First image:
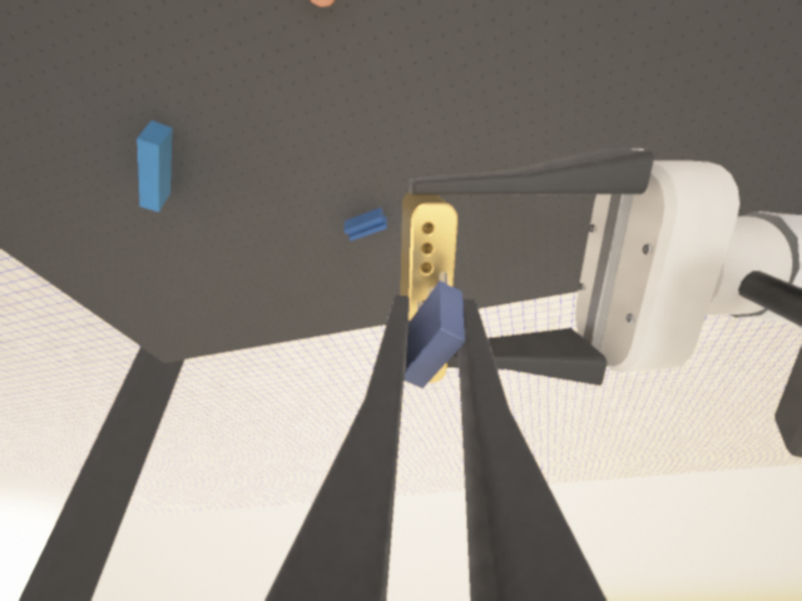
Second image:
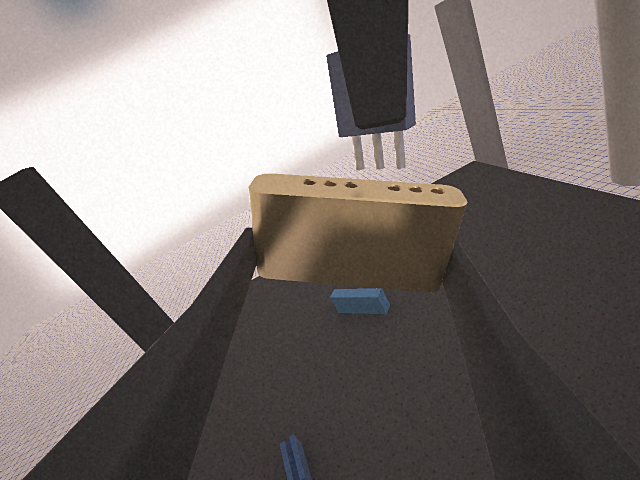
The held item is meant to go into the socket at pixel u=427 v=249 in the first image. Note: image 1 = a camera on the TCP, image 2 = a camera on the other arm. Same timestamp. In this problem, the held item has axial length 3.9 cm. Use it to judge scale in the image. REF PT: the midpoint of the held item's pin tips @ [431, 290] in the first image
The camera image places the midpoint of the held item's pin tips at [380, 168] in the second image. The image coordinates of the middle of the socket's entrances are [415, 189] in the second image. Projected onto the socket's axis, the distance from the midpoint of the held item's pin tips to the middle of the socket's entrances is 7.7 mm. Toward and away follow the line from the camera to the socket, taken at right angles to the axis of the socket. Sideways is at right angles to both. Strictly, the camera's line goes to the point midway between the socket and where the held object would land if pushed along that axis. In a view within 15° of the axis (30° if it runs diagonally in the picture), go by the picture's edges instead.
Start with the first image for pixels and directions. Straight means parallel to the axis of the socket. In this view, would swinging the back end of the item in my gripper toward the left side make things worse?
Yes
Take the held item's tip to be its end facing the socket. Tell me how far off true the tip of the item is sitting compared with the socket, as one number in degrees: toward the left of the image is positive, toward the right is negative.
-13.5°
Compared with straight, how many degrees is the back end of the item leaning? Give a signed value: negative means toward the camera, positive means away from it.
+8.0°
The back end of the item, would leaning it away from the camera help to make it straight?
No
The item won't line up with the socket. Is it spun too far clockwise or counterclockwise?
It's spun 28.1° too far clockwise.
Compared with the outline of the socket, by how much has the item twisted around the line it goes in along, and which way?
Clockwise, 28.1°.
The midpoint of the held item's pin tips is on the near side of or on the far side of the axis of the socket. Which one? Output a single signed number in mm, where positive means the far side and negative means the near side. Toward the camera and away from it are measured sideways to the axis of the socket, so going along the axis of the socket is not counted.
13.4
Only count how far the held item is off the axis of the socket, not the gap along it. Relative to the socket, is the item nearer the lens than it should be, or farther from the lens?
Farther
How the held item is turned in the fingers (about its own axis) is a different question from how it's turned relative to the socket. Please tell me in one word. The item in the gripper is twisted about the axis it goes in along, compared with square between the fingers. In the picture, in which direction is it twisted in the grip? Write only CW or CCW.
CW
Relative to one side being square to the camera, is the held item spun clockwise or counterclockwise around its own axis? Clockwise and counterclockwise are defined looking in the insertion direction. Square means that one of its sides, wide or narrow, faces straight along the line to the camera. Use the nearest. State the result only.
Clockwise
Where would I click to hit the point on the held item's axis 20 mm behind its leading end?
[431, 322]
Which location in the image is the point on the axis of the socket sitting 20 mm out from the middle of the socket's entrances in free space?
[435, 264]
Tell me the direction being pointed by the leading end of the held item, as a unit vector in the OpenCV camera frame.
[0.07, -0.58, 0.81]
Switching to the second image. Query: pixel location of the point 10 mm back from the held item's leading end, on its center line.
[376, 140]
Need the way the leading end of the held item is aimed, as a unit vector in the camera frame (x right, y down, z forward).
[0.18, 0.90, 0.40]
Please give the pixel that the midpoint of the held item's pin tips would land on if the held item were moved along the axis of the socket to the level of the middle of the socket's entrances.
[377, 187]
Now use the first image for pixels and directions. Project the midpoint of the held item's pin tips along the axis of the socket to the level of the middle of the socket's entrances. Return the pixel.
[429, 283]
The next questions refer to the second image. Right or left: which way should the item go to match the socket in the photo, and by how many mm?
Right, 14.0 mm
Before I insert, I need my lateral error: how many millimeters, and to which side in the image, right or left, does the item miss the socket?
14.0 mm, left
